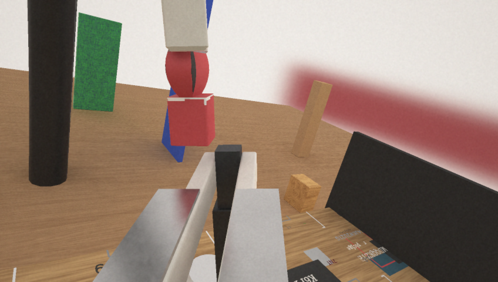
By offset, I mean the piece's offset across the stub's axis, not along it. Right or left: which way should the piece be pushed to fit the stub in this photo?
It should be pushed to the right.
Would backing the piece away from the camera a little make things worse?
No
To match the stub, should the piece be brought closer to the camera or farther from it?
Farther
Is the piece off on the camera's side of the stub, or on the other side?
the camera's side
